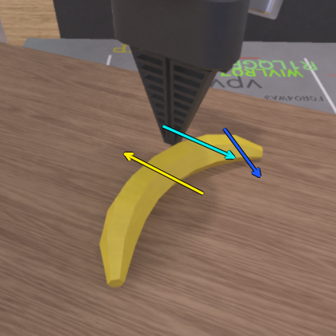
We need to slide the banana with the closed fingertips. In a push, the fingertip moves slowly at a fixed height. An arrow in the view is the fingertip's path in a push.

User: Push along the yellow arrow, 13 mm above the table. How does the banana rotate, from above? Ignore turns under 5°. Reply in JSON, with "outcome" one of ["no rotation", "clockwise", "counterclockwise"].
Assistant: {"outcome": "counterclockwise"}
